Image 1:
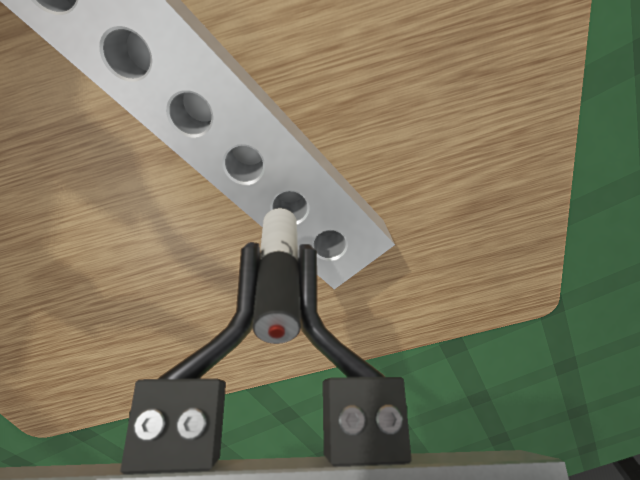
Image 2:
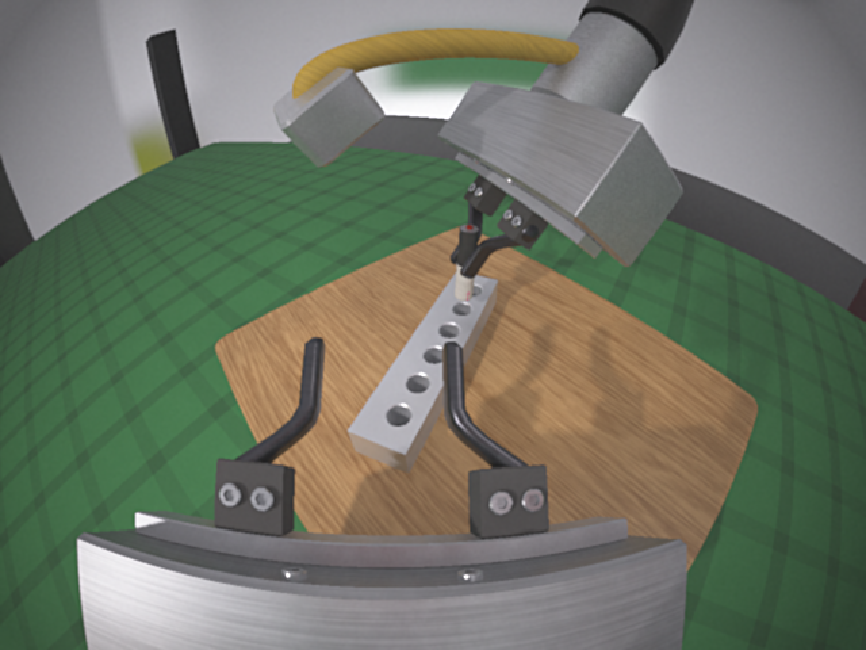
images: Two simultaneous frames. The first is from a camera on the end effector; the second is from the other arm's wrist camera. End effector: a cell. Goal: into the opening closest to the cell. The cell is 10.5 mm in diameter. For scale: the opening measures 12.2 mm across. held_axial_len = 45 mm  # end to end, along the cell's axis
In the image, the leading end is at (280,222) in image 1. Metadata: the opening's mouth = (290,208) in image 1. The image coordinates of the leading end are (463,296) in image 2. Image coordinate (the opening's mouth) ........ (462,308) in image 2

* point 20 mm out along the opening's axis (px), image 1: (290,237)
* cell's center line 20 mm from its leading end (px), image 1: (279,261)
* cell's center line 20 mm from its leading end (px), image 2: (466,267)
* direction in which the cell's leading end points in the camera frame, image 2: [-0.01, 0.75, 0.67]
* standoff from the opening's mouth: 12 mm
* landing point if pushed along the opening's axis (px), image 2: (462,311)
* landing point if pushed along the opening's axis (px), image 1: (280,205)
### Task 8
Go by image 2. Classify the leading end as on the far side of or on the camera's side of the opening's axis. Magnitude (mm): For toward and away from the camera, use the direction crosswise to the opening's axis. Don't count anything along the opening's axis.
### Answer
3 mm to the camera's side
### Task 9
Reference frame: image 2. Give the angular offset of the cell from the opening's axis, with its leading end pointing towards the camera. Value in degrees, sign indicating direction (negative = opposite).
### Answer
2
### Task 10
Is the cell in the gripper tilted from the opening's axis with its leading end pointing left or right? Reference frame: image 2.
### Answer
left
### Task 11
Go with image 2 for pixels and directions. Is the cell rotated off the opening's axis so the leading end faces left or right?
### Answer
left
